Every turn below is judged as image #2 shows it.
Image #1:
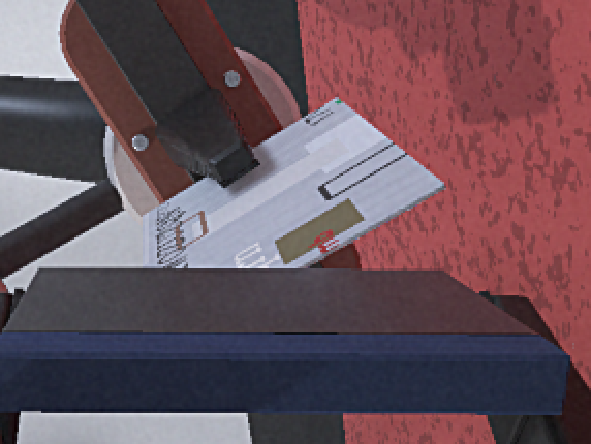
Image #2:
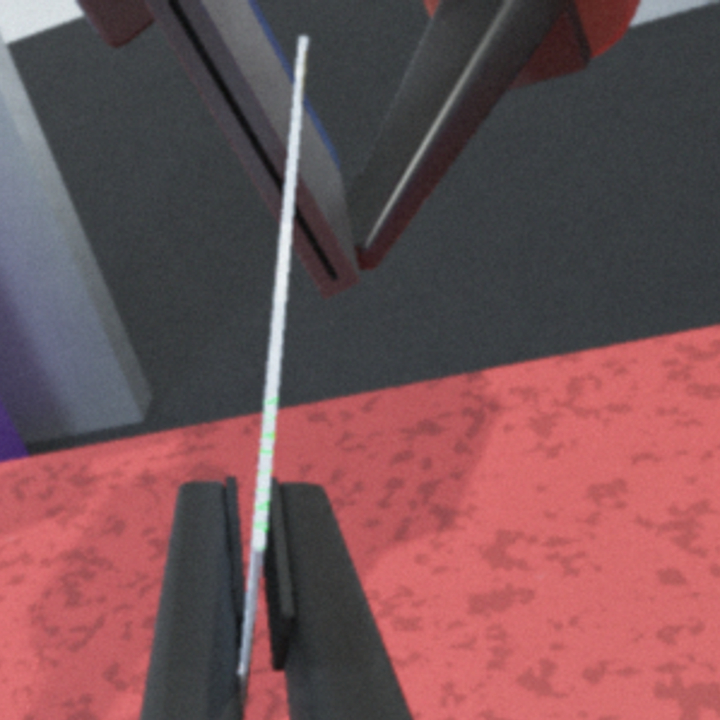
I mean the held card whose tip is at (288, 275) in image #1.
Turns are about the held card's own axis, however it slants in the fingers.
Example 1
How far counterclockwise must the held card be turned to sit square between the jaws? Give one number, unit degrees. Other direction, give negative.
-2
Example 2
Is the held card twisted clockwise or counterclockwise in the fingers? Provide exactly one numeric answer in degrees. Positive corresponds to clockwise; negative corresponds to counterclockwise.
-2
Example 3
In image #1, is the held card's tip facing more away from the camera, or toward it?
Toward
